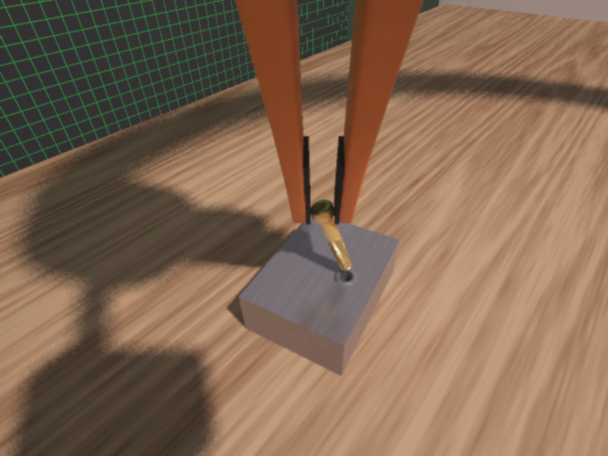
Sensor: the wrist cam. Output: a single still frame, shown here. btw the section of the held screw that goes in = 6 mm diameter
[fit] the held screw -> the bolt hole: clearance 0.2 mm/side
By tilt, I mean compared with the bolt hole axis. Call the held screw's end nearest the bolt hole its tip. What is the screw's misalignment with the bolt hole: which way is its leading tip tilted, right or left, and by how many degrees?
Right, 19 degrees

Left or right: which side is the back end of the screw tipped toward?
Left

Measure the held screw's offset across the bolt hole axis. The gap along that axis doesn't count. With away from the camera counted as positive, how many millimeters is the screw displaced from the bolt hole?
3 mm

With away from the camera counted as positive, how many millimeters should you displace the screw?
-3 mm

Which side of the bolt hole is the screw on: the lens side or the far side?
the far side
